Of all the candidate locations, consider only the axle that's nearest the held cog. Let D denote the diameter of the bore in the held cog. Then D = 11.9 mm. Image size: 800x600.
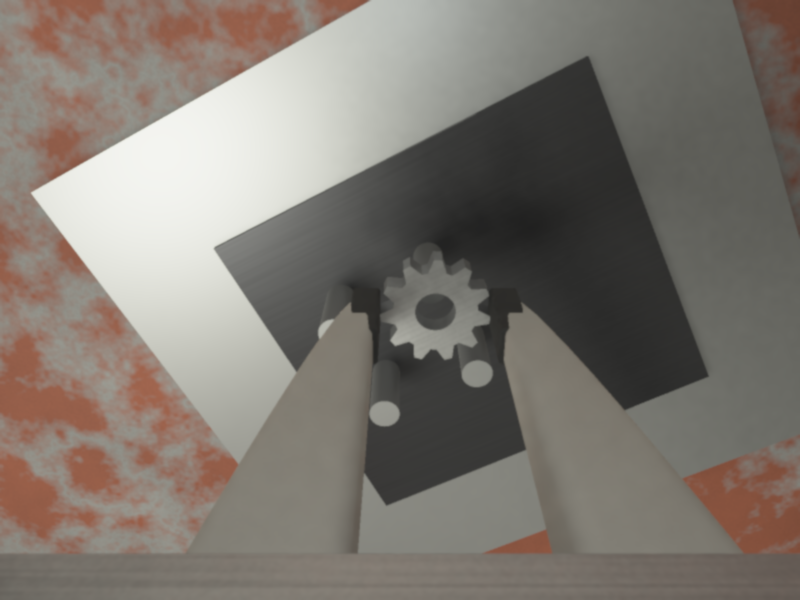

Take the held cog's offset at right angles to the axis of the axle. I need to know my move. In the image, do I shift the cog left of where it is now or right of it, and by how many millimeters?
Left of it, 0.6 mm
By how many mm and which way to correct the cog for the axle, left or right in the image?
0.6 mm left
